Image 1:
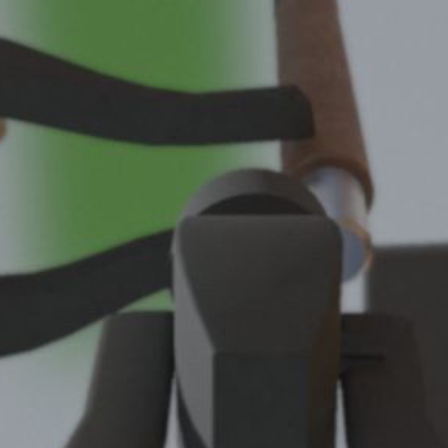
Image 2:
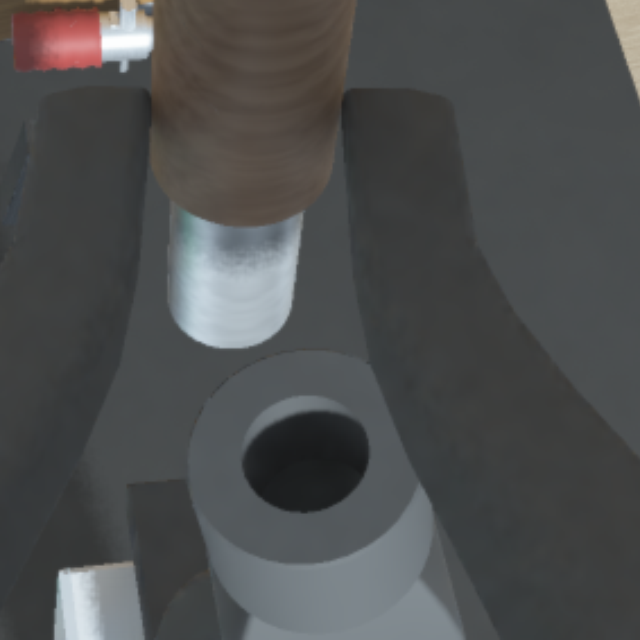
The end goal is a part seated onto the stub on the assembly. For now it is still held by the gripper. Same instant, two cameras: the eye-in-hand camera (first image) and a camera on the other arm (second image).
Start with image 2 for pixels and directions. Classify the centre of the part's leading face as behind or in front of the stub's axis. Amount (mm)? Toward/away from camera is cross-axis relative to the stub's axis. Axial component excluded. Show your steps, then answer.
Image 2: leading end at [305, 452], stub at [229, 302]
Image 1: leading end at [253, 245], stub at [335, 255]
Let g be the gap along the axis, d the offset away from image 2's camera, and s the offset to the right in image 2
s ≈ 7.8 mm
In image 2 it looks 11.9 mm out along the axis: 0.57 g - 0.82 d + 0.04 s = 11.9
In image 1 it looks -10.1 mm across the axis (right is positive): 0.99 d - 0.13 s = -10.1
Solving: g = 7.1 mm, d = -9.2 mm
Answer: 9.2 mm in front

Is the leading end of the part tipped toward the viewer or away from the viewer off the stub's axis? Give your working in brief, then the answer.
Leading end at [305, 452]
30 mm back along its center line: [333, 597]
If it were straight, that would be at [280, 611]
The difference has a component of 18.1 px away from the viewer
At about 9.75 px/mm, that's 18.1 / 9.75 = 1.9 mm
Its tail end leans asin(1.9 / 30) = 4° that way, so its leading end points toward the viewer
Answer: toward

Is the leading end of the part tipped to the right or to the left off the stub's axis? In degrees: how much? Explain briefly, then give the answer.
Leading end at [305, 452]
30 mm back along its center line: [333, 597]
If it were straight, that would be at [280, 611]
The difference has a component of 52.0 px to the right
At about 10.42 px/mm, that's 52.0 / 10.42 = 5.0 mm
Its tail end leans asin(5.0 / 30) = 10° that way, so its leading end points to the left
Answer: 10 degrees left
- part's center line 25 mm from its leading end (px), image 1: [256, 309]
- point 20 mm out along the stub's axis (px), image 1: [344, 330]
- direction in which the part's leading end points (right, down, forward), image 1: [0.00, -0.33, 0.95]
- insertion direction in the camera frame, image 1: [0.02, -0.49, 0.87]
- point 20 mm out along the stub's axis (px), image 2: [218, 426]
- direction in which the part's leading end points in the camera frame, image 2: [-0.10, -0.62, -0.78]
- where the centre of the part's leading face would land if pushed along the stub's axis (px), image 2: [312, 407]
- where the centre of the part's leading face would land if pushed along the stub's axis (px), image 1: [253, 221]

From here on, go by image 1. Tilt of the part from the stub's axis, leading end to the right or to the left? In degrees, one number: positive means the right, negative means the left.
-2
